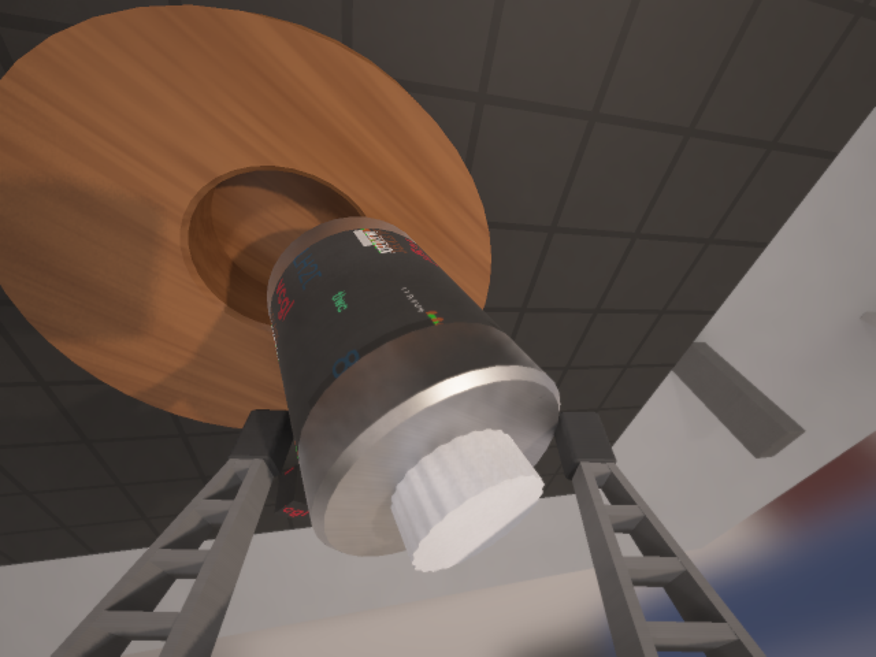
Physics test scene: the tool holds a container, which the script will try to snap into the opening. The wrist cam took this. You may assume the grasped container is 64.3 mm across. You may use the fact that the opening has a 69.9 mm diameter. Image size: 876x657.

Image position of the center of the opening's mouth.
(288, 263)
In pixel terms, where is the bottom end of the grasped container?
(353, 293)
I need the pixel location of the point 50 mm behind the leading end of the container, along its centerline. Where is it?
(397, 373)
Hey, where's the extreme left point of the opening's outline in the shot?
(186, 248)
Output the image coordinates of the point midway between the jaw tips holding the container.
(423, 420)
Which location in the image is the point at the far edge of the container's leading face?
(345, 351)
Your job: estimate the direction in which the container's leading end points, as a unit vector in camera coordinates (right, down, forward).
[-0.44, -0.56, 0.70]
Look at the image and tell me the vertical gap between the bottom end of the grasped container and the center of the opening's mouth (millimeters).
10 mm
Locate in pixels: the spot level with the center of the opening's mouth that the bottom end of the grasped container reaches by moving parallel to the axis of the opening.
(353, 280)
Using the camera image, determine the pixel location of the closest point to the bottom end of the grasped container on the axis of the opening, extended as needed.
(285, 276)
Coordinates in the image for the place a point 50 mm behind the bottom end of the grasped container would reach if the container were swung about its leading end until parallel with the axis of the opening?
(354, 385)
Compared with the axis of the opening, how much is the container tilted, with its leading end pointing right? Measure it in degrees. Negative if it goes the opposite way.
-14
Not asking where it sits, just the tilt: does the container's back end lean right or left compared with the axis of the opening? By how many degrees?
Right, 14 deg
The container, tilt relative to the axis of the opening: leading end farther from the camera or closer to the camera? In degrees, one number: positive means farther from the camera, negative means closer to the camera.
+5
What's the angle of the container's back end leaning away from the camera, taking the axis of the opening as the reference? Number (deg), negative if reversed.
-5
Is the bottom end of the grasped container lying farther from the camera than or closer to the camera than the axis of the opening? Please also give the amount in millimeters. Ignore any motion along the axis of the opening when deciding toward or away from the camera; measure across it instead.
Farther, 3 mm
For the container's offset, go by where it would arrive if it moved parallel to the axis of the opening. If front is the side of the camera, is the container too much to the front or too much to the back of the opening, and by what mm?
Too much to the back, 3 mm.
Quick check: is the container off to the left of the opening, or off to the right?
It's off to the right.
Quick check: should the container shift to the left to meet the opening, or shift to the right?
It should shift to the left.
